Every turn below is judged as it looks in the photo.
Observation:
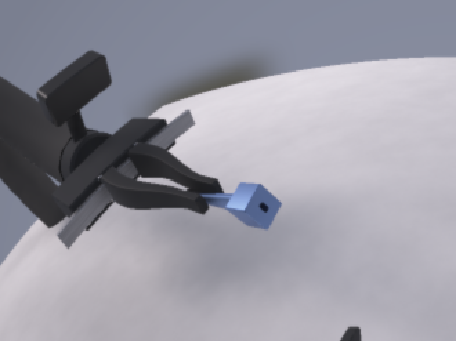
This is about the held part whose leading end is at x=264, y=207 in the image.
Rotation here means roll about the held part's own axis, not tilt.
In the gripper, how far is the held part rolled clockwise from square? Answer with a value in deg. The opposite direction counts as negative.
-18

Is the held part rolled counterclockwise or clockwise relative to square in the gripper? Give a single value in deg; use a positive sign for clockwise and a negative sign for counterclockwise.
-18

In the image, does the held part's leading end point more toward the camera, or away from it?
toward
